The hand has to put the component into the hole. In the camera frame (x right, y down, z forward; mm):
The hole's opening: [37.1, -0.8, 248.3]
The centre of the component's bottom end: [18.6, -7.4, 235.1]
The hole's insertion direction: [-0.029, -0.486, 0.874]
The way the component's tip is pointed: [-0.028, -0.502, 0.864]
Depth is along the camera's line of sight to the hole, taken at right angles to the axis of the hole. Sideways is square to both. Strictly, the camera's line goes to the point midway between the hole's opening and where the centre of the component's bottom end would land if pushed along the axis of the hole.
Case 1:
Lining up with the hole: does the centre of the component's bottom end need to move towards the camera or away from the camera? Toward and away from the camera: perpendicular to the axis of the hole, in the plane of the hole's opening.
away

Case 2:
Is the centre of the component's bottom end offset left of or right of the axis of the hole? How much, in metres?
0.014 m left

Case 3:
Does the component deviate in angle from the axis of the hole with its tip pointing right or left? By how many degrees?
0 degrees

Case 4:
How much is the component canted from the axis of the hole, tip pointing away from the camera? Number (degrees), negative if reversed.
-1
